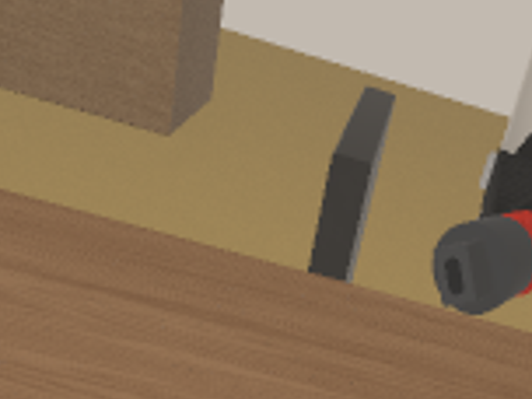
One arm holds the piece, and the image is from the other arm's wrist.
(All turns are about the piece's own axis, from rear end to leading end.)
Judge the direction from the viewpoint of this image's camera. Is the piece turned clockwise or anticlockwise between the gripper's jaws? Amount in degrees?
31 deg anticlockwise

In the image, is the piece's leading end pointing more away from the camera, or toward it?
toward
